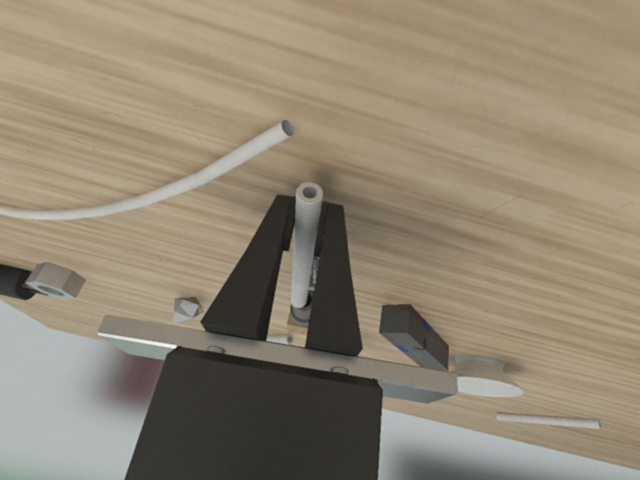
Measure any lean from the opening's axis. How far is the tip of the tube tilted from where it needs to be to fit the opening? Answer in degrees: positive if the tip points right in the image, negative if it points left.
-5°

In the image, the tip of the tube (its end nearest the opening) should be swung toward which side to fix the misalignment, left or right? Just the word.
right

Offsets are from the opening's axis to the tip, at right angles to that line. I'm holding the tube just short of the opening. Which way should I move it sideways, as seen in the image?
Right.

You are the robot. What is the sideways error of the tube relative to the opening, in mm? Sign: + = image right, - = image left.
-3.0 mm
